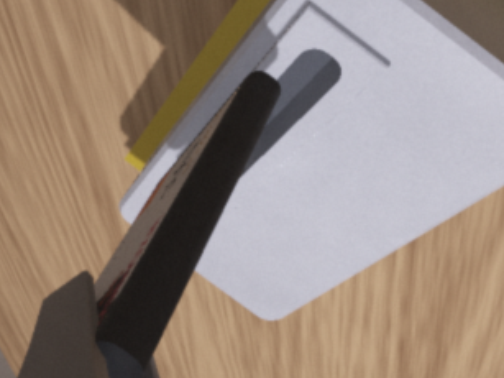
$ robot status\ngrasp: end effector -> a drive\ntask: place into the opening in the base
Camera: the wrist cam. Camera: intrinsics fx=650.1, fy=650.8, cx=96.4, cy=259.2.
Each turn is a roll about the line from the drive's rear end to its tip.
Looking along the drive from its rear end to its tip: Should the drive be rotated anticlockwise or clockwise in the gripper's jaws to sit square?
clockwise
